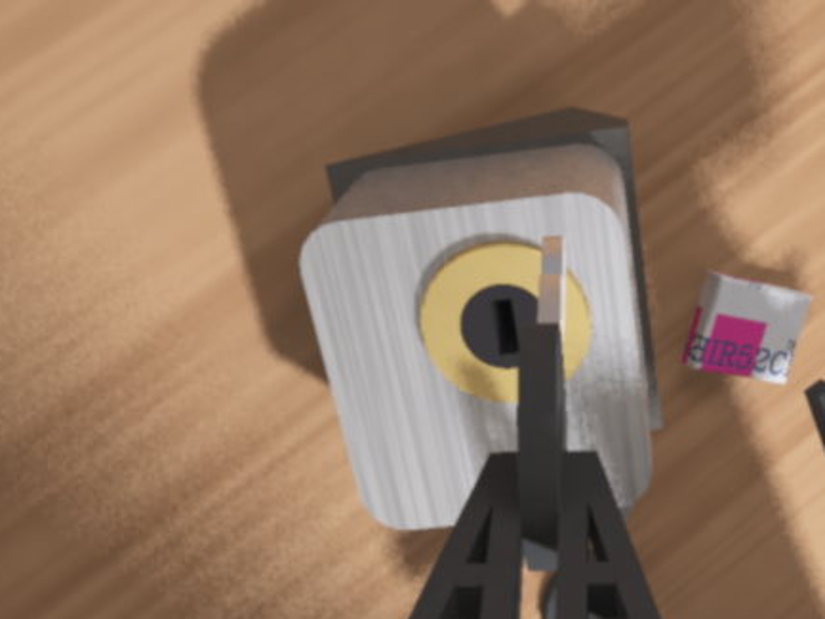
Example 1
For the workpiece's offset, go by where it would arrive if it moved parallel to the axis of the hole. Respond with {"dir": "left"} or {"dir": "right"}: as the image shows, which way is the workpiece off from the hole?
{"dir": "right"}

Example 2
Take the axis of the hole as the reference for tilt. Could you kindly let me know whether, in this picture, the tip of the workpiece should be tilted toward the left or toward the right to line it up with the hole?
The tip should be tilted toward the right.

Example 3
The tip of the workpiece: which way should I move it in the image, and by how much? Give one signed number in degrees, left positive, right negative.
-4°

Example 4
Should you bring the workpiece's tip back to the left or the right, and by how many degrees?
The right, 4°

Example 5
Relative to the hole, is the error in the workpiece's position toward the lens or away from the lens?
Toward the lens

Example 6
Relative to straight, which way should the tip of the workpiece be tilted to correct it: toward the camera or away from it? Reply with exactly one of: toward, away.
away

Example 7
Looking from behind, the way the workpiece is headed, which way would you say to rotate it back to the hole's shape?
Counterclockwise.

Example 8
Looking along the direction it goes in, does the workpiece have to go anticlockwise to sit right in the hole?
Yes
